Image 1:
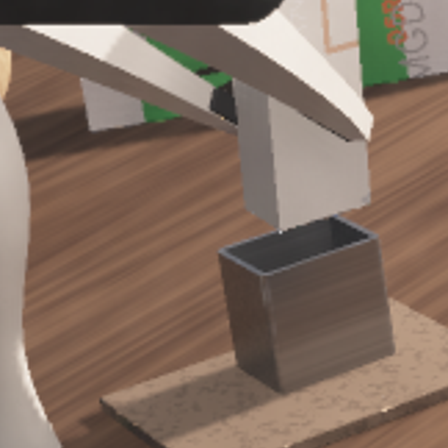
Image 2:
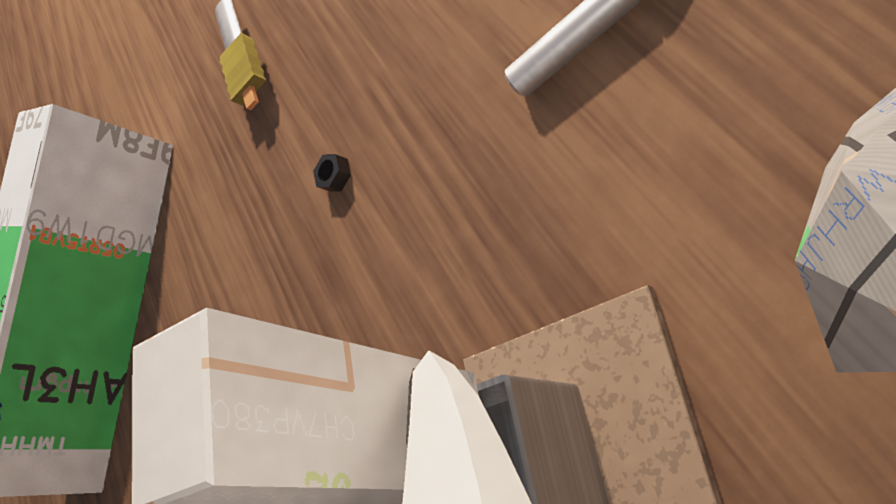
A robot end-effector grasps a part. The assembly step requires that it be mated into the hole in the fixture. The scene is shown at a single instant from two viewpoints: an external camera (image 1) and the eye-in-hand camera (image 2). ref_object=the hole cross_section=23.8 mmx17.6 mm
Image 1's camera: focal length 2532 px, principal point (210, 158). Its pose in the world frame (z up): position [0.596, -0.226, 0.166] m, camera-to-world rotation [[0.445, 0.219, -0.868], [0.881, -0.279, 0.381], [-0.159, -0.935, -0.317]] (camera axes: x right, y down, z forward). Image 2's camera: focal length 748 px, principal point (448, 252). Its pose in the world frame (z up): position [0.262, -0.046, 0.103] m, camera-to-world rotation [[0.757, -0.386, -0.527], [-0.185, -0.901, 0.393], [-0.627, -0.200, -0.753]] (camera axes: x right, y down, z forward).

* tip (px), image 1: (308, 208)
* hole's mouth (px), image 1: (297, 243)
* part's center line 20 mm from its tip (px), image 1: (299, 111)
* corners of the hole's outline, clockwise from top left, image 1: (223, 250), (328, 214), (372, 236), (265, 273)
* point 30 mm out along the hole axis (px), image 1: (274, 96)
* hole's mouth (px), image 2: (479, 460)
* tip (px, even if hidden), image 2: (454, 441)
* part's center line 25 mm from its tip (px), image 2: (357, 430)
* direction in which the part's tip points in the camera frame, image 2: [0.58, 0.26, 0.77]
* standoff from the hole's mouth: 0.61 cm
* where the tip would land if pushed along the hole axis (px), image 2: (475, 441)
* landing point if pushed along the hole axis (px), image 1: (312, 238)
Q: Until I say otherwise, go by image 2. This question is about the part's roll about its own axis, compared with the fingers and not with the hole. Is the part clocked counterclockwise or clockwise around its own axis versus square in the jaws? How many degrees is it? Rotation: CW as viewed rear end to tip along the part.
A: clockwise, 28°
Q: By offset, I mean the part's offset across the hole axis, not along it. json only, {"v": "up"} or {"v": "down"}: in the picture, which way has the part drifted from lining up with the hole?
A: {"v": "up"}
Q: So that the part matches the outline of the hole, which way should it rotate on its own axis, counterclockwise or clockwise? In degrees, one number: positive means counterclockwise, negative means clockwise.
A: -1
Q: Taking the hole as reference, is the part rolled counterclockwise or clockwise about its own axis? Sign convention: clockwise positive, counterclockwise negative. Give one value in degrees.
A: -1
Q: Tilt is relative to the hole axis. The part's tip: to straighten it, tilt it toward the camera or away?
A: Toward, by 3°.
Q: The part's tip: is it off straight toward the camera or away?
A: Away, by 3°.
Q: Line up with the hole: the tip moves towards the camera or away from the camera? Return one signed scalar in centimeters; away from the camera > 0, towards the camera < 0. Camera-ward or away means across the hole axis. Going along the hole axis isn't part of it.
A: -0.08
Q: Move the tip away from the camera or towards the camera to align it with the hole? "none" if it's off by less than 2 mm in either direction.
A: none
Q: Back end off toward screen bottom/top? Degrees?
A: Toward screen top, 3°
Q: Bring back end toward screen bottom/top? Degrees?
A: Toward screen bottom, 3°
